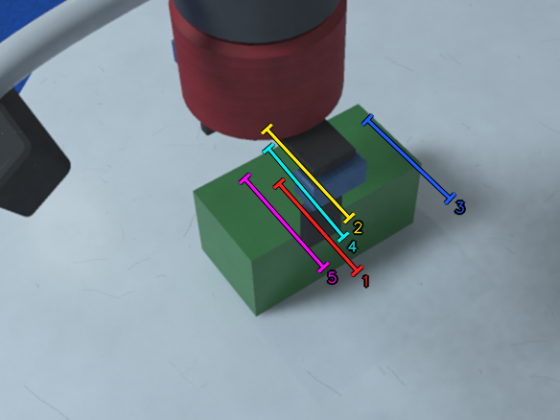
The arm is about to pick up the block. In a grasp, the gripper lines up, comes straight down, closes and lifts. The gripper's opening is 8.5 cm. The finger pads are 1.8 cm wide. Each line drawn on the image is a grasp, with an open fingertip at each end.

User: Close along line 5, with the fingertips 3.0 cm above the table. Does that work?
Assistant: Yes.
